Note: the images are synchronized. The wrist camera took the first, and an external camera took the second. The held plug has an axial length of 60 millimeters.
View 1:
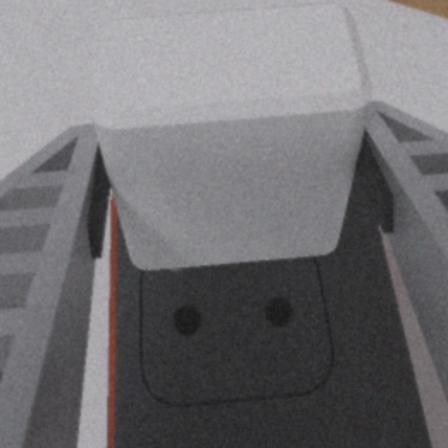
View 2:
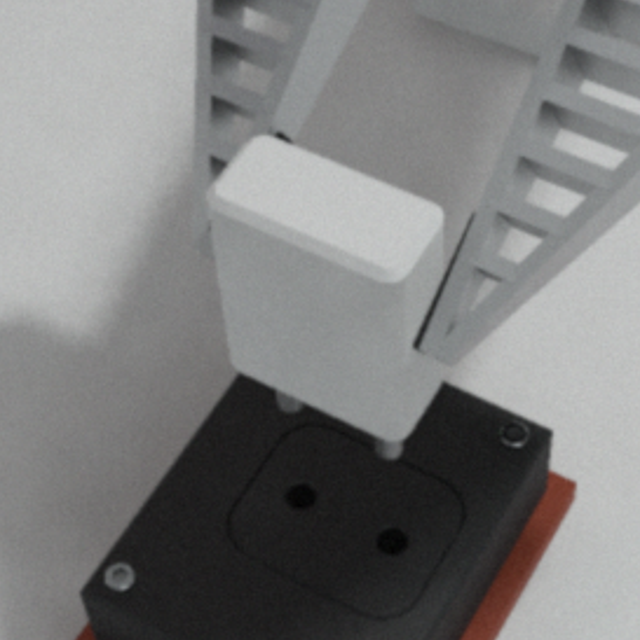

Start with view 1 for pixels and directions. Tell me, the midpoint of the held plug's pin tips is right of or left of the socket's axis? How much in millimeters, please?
0 mm
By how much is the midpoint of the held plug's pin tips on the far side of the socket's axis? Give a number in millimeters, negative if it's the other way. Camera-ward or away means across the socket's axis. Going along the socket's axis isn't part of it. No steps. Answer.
0
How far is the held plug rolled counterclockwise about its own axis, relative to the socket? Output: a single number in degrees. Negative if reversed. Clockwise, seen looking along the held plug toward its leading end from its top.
0
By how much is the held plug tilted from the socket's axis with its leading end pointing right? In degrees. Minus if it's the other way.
0
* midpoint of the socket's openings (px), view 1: [233, 315]
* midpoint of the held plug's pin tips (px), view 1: [231, 255]
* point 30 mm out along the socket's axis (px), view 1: [231, 258]
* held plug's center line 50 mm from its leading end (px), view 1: [228, 100]
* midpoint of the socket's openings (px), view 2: [345, 517]
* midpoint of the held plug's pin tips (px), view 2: [339, 426]
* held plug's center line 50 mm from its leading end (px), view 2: [326, 243]
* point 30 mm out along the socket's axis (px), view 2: [340, 430]
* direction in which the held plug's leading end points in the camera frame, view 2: [0.06, 0.62, 0.78]
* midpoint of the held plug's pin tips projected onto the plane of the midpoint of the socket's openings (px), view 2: [345, 517]
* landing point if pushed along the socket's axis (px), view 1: [233, 315]
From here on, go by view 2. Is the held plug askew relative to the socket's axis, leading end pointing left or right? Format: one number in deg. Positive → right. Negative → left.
0
